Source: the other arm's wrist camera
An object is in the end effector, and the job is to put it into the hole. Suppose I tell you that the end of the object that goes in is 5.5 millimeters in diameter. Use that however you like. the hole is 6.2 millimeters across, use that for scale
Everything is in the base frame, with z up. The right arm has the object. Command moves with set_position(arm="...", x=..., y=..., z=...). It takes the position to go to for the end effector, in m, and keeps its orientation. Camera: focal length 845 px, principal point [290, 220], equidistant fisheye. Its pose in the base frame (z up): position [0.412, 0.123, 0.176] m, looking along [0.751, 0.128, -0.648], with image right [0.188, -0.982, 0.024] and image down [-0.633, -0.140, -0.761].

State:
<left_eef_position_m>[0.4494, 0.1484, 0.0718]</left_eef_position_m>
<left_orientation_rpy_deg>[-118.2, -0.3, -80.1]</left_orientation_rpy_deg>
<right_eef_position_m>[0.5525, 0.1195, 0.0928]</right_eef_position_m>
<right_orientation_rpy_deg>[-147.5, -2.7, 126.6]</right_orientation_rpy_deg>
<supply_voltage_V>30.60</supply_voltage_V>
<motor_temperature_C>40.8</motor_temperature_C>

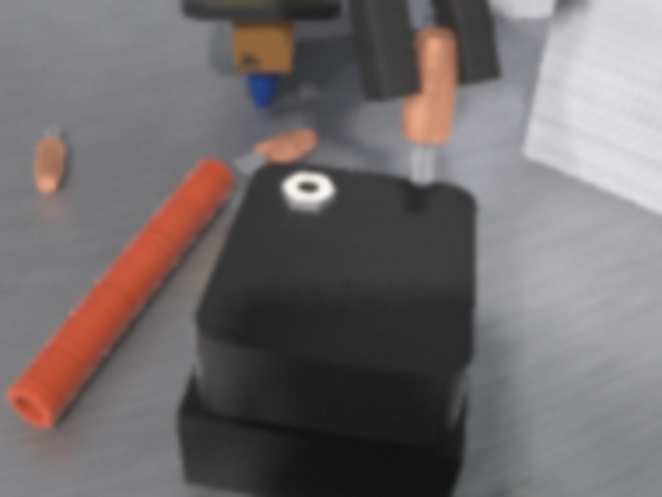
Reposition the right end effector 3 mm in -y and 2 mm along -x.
set_position(arm="right", x=0.5505, y=0.1165, z=0.0928)
